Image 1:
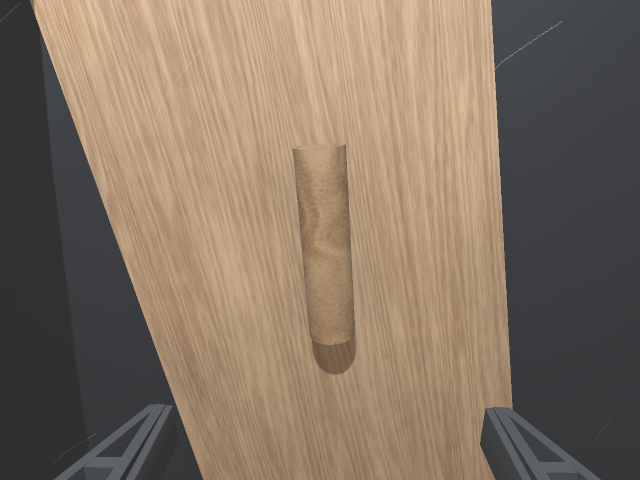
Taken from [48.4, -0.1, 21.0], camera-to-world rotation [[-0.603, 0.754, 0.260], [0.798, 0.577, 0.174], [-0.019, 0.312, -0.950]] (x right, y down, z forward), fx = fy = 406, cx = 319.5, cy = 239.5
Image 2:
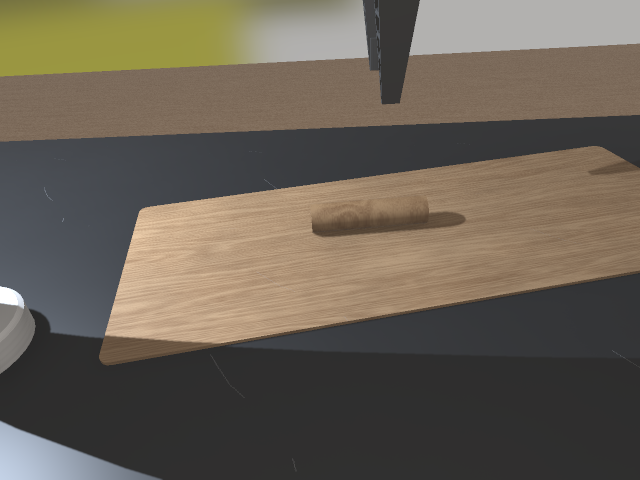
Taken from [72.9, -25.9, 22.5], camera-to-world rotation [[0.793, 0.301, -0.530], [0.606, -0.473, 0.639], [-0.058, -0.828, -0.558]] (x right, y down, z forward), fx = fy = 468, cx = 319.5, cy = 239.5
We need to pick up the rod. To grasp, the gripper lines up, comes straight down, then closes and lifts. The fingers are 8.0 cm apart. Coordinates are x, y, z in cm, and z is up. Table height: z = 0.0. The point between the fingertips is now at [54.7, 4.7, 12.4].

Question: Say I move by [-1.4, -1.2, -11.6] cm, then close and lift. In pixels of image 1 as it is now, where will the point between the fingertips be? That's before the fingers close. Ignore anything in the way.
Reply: [325, 230]

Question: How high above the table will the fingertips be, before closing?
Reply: 0.8 cm

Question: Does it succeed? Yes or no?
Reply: Yes
